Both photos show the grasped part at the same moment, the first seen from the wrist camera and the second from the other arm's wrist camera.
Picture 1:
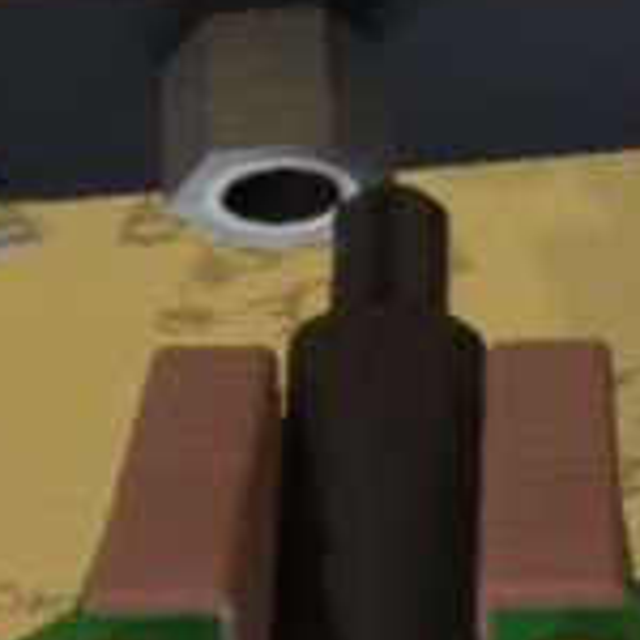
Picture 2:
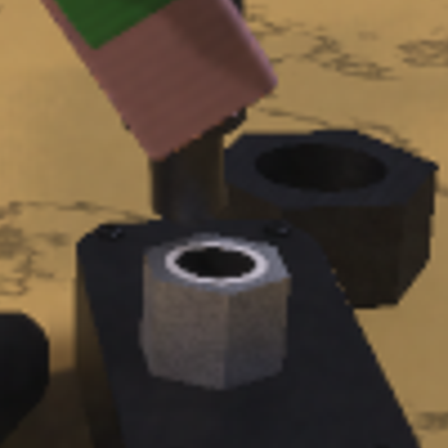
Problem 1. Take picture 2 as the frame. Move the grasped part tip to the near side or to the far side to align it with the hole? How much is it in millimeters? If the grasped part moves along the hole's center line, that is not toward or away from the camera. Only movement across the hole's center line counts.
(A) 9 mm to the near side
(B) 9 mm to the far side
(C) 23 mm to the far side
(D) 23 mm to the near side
A

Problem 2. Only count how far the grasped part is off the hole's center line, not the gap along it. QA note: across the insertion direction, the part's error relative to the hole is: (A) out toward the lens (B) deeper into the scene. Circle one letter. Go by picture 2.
B

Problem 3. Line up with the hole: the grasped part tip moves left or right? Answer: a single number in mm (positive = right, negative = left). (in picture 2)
+4

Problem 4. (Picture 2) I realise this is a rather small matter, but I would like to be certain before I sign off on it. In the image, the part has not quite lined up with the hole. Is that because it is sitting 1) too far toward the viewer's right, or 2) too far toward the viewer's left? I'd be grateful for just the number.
2
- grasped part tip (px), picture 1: (392, 205)
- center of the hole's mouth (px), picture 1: (281, 196)
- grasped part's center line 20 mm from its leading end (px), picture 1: (385, 421)
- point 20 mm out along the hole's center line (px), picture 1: (293, 418)
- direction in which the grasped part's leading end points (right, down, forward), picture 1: [-0.02, -0.81, 0.58]
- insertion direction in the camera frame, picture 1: [-0.11, -0.86, 0.50]
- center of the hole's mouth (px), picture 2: (216, 263)
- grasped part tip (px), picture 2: (188, 213)
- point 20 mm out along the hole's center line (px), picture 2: (224, 112)
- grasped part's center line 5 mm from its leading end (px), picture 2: (187, 179)
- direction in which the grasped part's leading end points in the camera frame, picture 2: [0.10, 0.85, 0.52]
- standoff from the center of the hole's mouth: 3 mm
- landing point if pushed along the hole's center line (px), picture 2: (187, 235)
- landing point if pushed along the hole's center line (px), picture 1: (389, 173)
